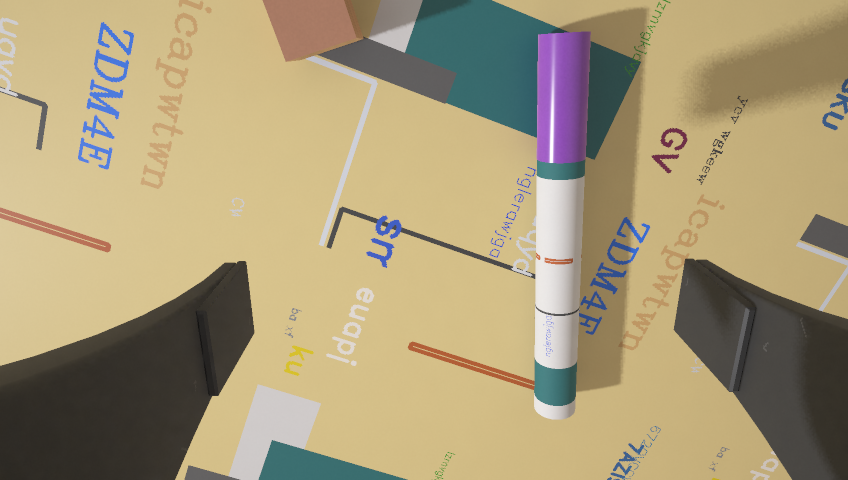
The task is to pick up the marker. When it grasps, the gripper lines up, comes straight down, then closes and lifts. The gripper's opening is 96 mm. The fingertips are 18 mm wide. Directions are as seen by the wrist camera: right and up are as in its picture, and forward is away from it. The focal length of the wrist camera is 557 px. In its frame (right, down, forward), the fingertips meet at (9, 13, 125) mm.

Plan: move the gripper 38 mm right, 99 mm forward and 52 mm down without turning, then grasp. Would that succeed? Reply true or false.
true

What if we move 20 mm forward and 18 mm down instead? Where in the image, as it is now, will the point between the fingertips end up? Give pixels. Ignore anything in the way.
(459, 357)

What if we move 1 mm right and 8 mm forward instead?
(465, 292)
